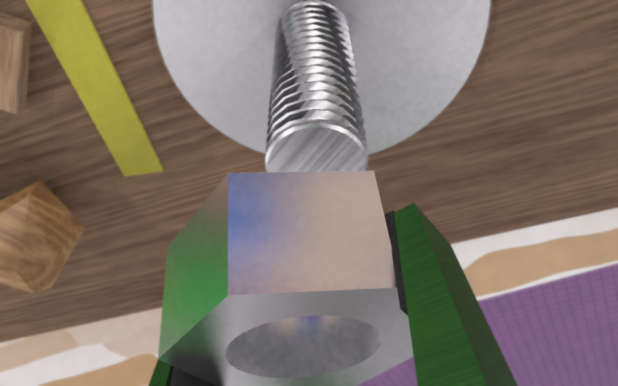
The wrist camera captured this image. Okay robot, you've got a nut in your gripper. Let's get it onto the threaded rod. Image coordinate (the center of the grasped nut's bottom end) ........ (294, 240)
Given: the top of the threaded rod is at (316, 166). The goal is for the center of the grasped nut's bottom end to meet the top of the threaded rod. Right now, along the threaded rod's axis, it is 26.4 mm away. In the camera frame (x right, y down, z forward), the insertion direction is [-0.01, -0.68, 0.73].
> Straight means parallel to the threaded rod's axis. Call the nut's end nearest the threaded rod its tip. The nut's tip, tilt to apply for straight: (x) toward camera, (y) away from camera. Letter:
y
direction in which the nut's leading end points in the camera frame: [-0.10, -0.78, 0.62]
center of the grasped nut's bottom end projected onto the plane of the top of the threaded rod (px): (295, 149)

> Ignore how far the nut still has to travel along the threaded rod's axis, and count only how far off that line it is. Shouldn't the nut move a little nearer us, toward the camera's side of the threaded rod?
No

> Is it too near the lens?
Yes
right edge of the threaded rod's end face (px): (364, 166)

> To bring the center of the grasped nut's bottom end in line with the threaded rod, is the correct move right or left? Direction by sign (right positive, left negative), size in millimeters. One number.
4.5

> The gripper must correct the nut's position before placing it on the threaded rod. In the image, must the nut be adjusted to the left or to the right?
To the right

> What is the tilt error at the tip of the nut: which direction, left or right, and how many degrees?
Left, 5°
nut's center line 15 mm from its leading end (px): (301, 318)
